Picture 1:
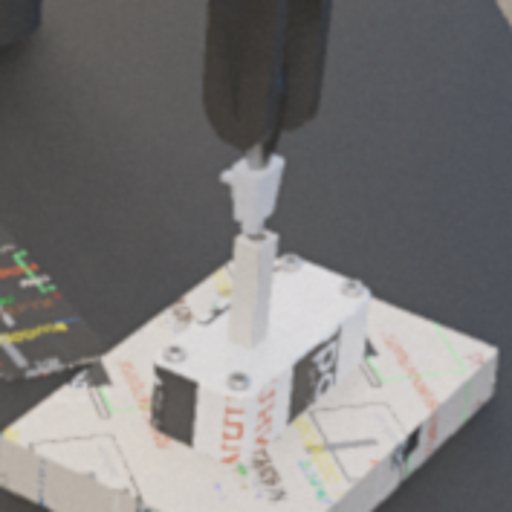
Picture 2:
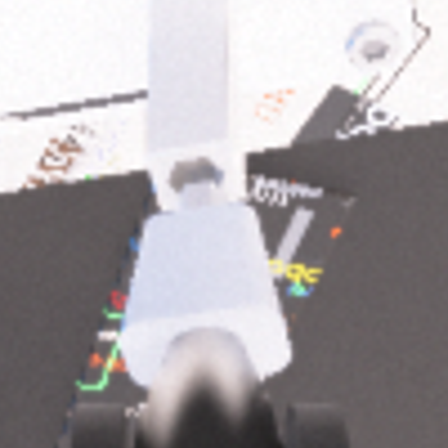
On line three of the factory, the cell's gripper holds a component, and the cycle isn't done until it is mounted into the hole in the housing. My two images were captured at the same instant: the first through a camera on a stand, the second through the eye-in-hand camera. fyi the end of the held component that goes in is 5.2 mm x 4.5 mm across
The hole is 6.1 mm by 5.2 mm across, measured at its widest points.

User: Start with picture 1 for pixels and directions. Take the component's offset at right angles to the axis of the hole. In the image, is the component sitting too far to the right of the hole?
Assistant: No
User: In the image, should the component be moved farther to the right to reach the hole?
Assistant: Yes
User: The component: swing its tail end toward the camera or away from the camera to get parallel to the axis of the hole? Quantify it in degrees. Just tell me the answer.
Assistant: 0°
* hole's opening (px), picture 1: (256, 236)
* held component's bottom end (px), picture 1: (251, 230)
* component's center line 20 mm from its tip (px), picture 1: (258, 162)
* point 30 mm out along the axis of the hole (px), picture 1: (266, 134)
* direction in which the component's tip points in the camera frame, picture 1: [-0.07, 0.92, 0.39]
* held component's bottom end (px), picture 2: (202, 198)
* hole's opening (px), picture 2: (196, 179)
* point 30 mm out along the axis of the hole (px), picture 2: (199, 425)
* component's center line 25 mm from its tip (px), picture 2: (206, 401)
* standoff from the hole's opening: 1.5 mm
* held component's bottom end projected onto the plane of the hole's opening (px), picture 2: (202, 188)
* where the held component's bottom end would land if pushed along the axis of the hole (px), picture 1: (251, 235)
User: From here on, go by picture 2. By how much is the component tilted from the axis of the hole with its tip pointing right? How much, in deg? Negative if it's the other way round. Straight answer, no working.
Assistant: 0
